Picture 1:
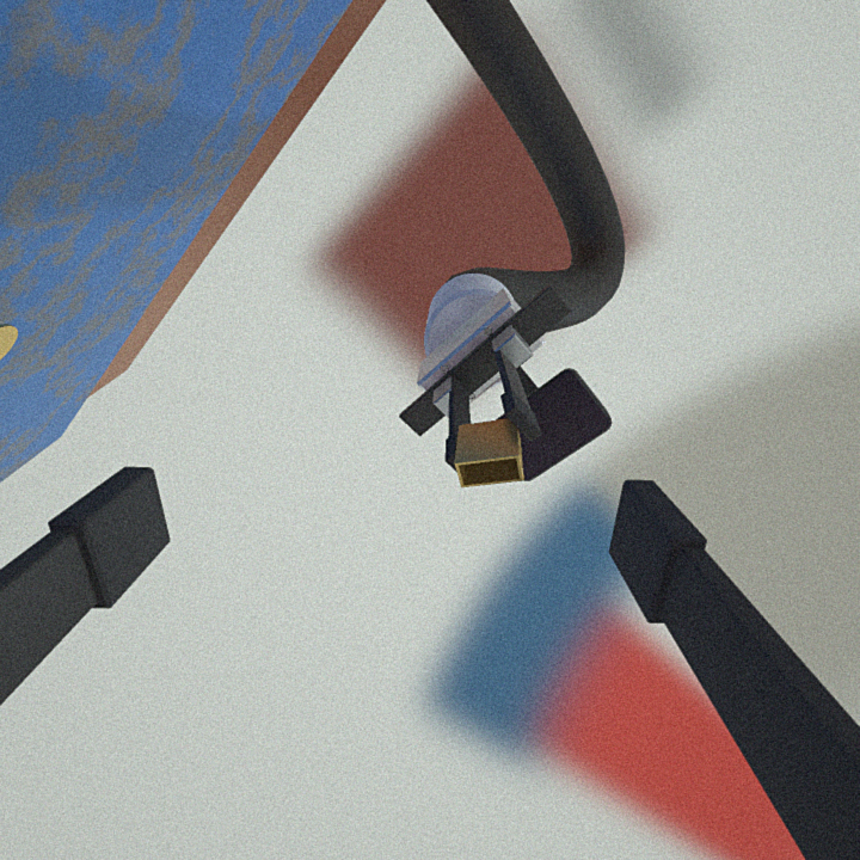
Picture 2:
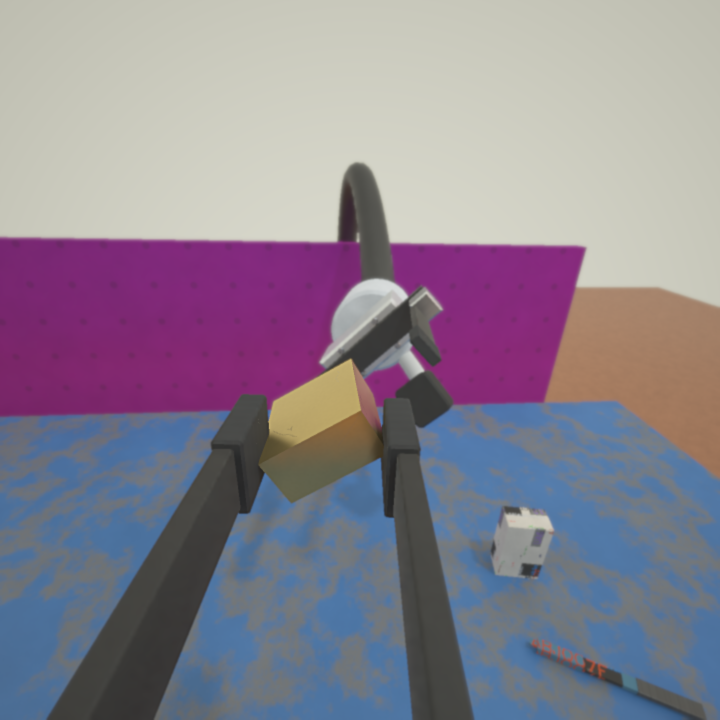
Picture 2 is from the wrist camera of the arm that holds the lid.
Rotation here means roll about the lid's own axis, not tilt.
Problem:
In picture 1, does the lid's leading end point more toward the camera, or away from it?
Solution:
Toward
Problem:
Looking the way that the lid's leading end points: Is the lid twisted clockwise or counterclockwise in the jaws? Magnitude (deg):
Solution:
30 deg counterclockwise
